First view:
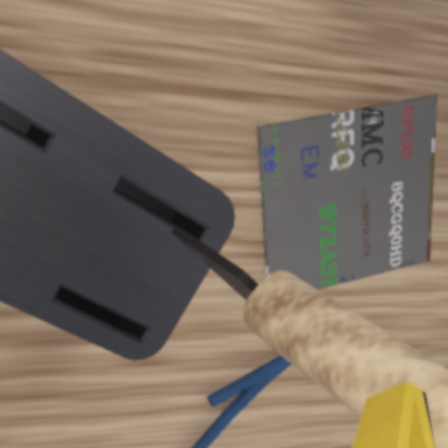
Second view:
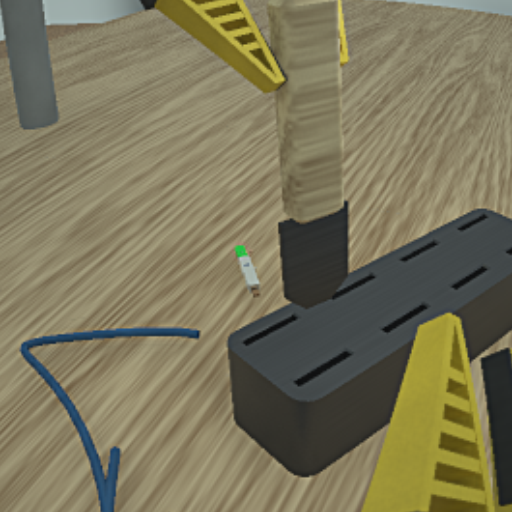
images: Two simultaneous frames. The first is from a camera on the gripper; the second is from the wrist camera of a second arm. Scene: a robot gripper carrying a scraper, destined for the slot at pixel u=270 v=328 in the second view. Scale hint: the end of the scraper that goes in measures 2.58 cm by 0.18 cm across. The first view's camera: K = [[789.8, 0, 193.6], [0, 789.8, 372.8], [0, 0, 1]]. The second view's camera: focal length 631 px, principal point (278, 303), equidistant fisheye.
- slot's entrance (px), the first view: (103, 315)
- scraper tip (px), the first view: (196, 252)
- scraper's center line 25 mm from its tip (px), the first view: (248, 289)
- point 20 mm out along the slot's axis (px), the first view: (126, 342)
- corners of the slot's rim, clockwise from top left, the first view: (62, 287), (148, 329), (141, 340), (55, 299)
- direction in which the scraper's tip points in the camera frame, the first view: [-0.43, -0.42, 0.80]
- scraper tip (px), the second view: (317, 303)
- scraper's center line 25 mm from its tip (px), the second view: (315, 244)
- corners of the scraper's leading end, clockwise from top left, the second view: (305, 307), (328, 298), (330, 299), (306, 309)
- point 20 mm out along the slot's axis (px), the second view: (269, 287)
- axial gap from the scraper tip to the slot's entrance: 27.3 mm
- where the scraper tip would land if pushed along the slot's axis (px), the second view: (316, 361)
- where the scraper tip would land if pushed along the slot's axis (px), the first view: (156, 224)
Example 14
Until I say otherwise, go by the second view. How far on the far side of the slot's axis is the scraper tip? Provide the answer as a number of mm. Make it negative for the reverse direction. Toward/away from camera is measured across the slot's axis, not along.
-20.9
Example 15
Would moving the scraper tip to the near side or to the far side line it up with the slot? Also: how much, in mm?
20.9 mm to the far side
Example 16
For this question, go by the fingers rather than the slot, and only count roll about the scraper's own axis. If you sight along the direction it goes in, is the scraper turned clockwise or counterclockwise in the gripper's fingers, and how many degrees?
Clockwise, 11 degrees
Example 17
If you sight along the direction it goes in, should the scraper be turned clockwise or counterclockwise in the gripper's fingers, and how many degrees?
Counterclockwise, 11 degrees
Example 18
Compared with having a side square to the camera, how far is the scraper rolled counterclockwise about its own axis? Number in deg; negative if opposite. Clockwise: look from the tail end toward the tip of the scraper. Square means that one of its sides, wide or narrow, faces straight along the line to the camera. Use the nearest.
+31
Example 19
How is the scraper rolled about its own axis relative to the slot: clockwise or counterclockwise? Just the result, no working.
clockwise
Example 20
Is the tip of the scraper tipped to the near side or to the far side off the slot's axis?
far side
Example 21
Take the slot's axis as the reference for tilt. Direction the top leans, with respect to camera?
Toward the camera.
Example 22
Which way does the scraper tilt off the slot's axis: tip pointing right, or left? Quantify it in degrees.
3° right
